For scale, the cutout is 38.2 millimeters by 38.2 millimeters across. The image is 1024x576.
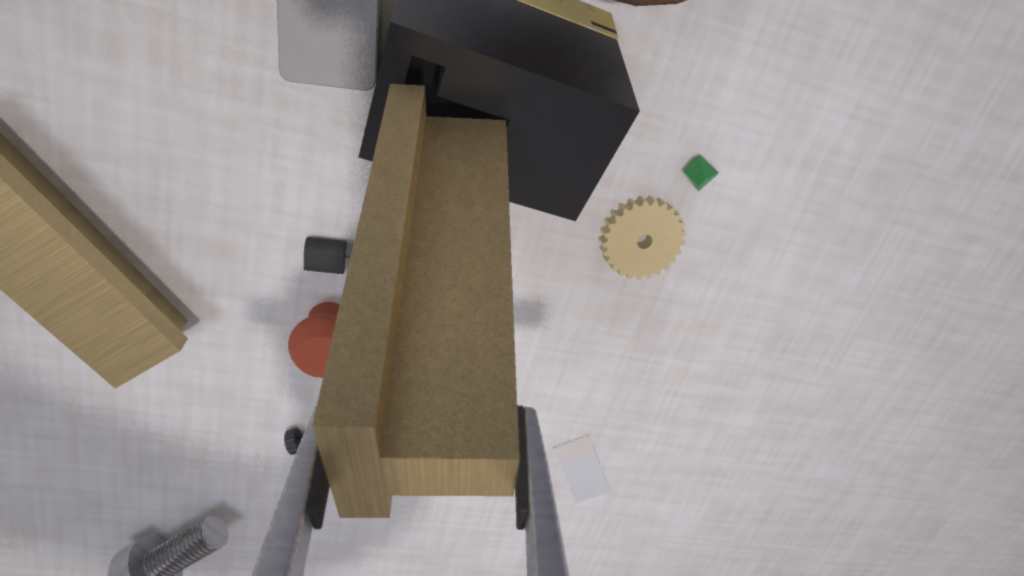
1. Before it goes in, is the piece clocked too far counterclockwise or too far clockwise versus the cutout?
counterclockwise
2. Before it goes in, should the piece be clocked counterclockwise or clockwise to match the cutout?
clockwise
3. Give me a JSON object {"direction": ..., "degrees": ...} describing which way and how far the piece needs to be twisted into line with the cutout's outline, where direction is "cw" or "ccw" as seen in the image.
{"direction": "cw", "degrees": 17}
